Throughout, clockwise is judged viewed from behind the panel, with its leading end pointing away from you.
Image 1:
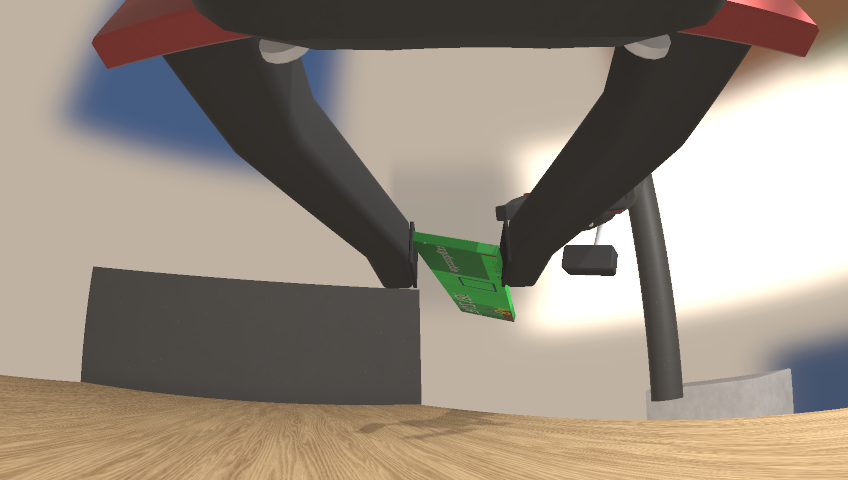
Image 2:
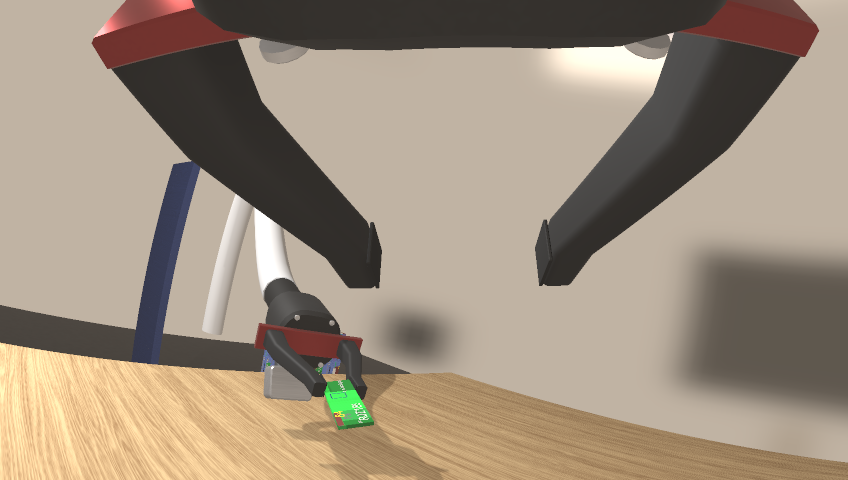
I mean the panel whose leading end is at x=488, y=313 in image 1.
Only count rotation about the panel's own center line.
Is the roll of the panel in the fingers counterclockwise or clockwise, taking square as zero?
clockwise
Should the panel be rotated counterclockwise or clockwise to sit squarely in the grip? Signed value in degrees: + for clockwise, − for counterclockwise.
-15
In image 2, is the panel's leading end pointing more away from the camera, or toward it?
toward
